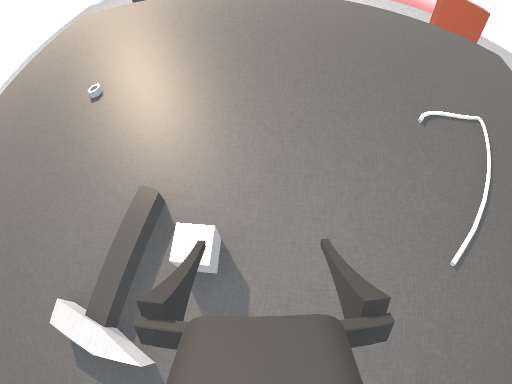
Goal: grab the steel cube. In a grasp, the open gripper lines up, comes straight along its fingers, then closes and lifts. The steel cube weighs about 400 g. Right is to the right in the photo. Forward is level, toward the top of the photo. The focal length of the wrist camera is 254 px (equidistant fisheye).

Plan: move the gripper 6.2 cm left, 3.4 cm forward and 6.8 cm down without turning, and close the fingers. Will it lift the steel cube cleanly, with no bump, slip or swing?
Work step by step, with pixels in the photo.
Open fingertips: [161, 229] and [235, 230]
Their height above the table: 3.0 cm
Way in: clear.
The fingers overlap it by 1.2 cm from their tips.
Width at the pads: 3.7 cm
Once gripped, the pads press on it about 5° from head-on.
Weight: about 400 g
Center of mass: [197, 249]
The pads can hold that.
Answer: Yes.
